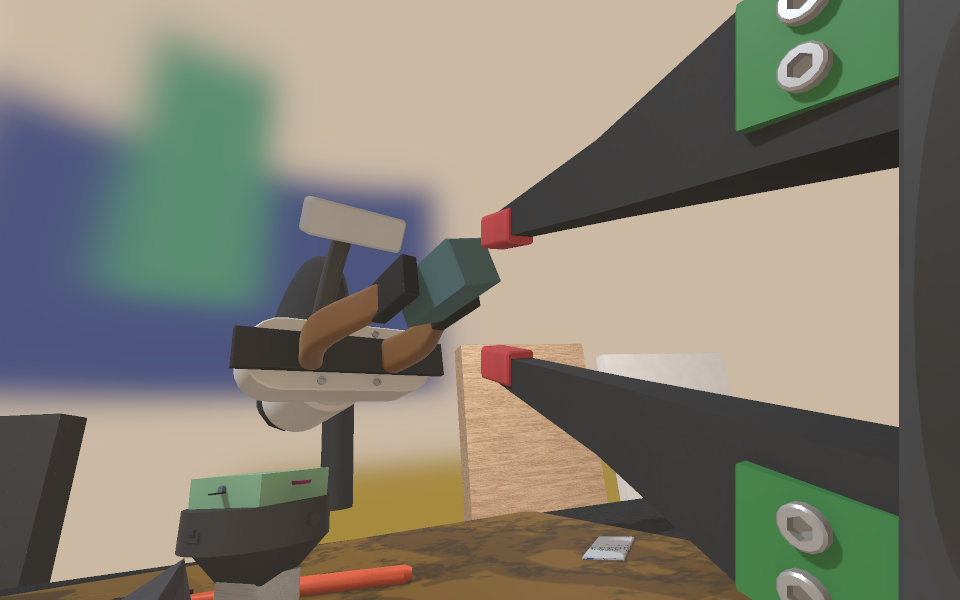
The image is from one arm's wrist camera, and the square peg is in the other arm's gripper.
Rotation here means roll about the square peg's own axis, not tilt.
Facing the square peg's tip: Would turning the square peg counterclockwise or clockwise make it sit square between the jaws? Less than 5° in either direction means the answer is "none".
Clockwise
